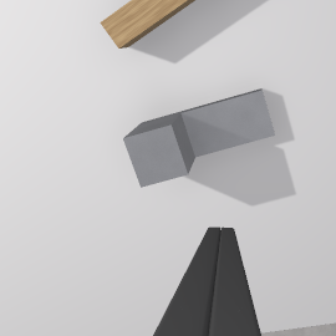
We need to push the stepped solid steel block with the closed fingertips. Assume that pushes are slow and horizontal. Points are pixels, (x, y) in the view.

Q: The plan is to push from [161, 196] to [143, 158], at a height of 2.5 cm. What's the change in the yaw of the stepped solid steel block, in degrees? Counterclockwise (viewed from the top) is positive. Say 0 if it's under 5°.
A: -18
